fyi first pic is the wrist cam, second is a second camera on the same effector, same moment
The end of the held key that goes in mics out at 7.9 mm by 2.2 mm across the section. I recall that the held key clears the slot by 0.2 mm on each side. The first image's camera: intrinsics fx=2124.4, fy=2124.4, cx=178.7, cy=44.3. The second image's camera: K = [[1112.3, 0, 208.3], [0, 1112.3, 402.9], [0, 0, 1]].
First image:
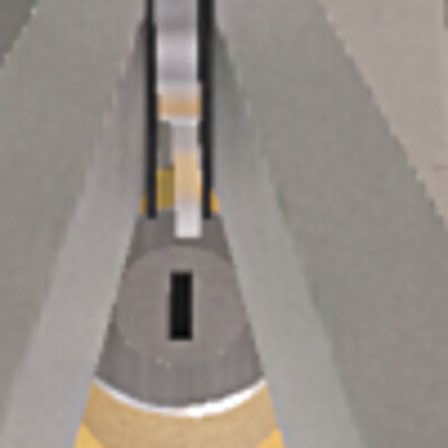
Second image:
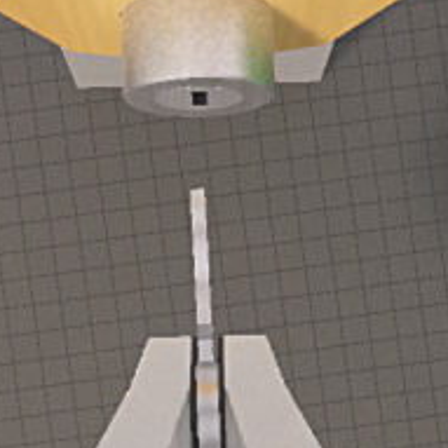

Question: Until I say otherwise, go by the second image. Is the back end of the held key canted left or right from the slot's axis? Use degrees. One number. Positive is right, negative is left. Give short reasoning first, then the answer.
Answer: Tip at [197, 190]
30 mm back along its center line: [207, 376]
If it were straight, that would be at [202, 376]
The difference has a component of 4.7 px right
At about 6.19 px/mm, that's 4.7 / 6.19 = 0.8 mm
Its back end leans asin(0.8 / 30) = 2° that way, so its tip points left
Answer: 2
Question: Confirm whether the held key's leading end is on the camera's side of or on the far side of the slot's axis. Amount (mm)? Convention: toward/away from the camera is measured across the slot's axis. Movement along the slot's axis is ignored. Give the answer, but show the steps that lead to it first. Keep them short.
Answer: The second image: tip at [197, 190], slot at [199, 98]
The first image: tip at [188, 227], slot at [181, 305]
Let g be the gap along the axis, d the offset away from the second image's camera, and s the offset to the right in the second image
s ≈ -0.7 mm
In the second image it looks 14.3 mm out along the axis: 0.97 g + 0.26 d = 14.3
In the first image it looks 7.4 mm out along the axis: 0.5 g + 0.87 d + 0.01 s = 7.4
Solving: g = 14.7 mm, d = 0.0 mm
Answer: 0.0 mm
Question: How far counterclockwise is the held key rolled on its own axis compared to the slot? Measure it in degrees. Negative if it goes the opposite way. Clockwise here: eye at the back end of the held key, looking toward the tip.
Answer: 1
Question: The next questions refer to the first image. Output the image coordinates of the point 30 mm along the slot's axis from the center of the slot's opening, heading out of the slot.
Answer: [181, 138]
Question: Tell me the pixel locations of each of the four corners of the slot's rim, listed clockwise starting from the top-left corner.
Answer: [169, 270], [193, 270], [192, 340], [168, 340]
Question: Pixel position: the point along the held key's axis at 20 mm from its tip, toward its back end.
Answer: [183, 103]
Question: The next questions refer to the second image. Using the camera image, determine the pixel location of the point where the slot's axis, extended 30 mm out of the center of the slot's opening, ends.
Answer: [204, 284]
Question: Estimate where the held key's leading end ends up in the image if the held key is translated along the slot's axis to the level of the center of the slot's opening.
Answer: [195, 98]
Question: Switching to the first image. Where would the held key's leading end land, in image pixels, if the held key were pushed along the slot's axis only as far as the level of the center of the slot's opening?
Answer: [188, 305]
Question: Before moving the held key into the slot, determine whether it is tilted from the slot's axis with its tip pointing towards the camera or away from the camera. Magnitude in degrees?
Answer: 1° towards
